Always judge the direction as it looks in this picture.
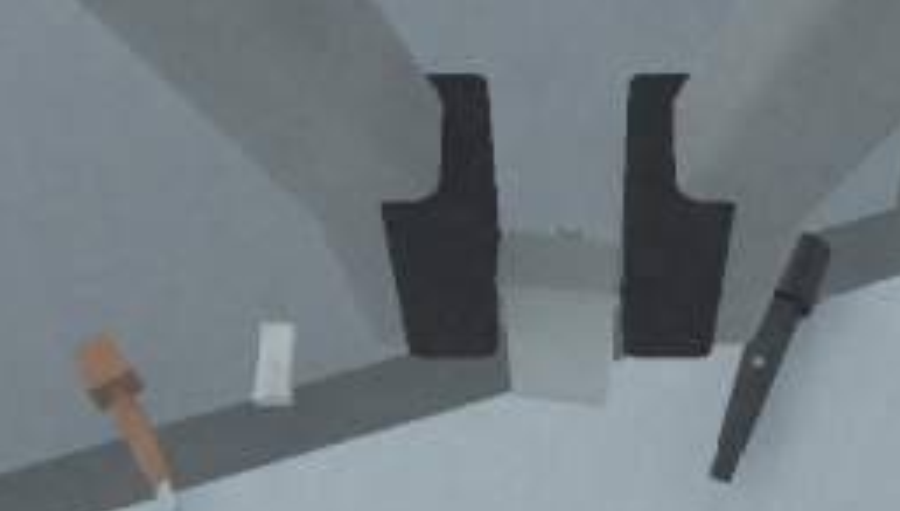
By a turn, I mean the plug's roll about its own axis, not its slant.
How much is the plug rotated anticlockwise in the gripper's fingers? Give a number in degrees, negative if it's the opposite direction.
-7.1

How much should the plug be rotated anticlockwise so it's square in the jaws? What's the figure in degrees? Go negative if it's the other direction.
+7.1

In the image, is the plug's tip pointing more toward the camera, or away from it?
away
